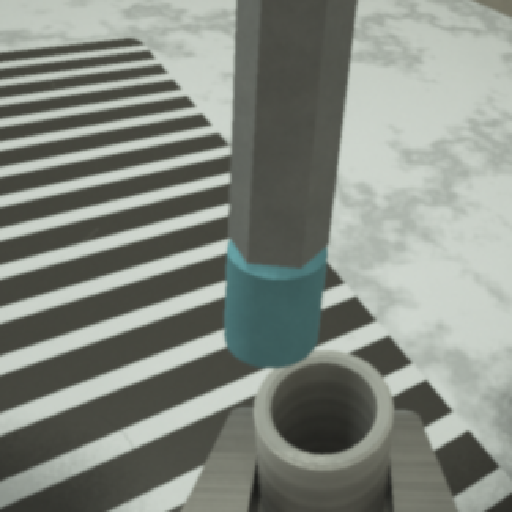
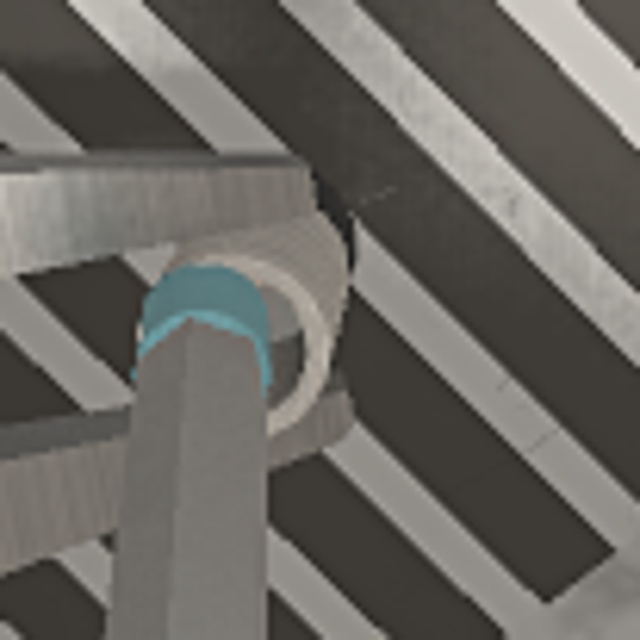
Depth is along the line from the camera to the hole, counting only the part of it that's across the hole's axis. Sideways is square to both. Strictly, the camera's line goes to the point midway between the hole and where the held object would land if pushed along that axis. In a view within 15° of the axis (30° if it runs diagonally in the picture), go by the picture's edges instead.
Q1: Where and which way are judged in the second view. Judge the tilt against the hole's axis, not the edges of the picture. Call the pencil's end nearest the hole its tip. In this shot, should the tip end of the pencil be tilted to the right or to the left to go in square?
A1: It should be tilted to the right.

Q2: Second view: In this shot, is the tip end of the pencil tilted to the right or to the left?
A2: It's tilted to the left.

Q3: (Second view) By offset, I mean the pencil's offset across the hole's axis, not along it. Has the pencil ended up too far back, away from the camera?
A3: No

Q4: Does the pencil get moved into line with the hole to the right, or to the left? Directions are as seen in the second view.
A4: right
